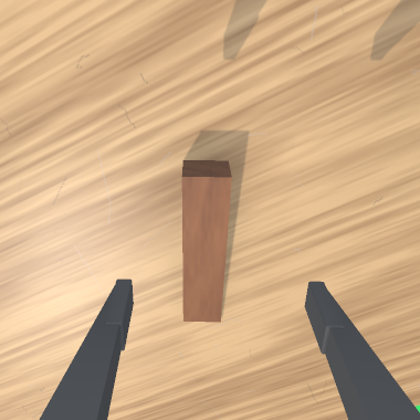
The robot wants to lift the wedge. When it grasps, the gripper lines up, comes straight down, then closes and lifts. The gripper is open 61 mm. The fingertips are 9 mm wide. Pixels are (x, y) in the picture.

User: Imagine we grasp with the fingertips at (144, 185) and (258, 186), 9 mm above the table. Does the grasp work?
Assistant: Yes
